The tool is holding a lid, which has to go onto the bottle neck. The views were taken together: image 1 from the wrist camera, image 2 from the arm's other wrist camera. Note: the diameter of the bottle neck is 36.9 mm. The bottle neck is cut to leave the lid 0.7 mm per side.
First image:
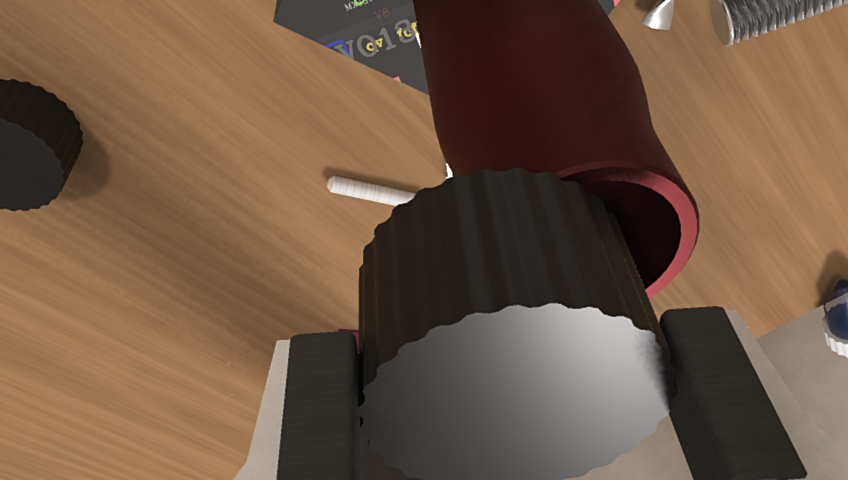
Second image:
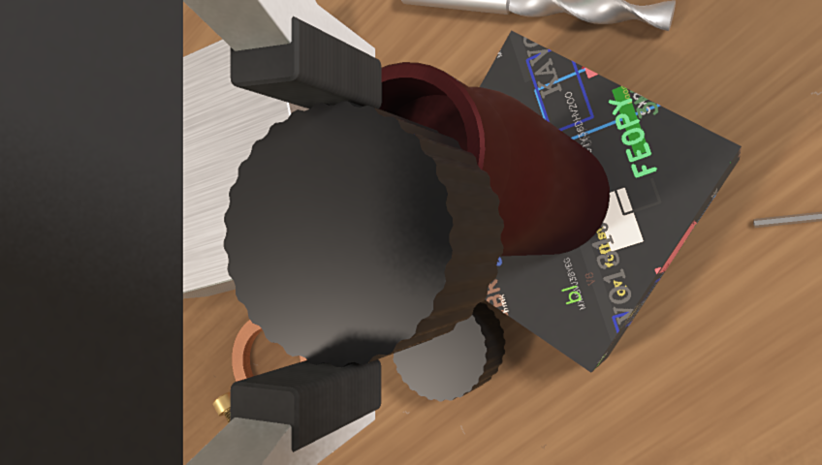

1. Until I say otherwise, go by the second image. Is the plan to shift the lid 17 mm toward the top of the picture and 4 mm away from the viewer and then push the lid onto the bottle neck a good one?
Yes. It's already straight, so go ahead.
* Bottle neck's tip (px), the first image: [590, 252]
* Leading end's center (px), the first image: [491, 275]
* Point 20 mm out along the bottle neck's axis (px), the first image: [626, 345]
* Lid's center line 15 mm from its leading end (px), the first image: [505, 345]
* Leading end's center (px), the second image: [398, 234]
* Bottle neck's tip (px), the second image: [397, 151]
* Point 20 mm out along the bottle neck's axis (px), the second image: [348, 136]
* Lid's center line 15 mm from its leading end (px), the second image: [362, 234]
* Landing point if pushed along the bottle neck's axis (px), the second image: [402, 234]
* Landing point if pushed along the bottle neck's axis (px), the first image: [489, 266]
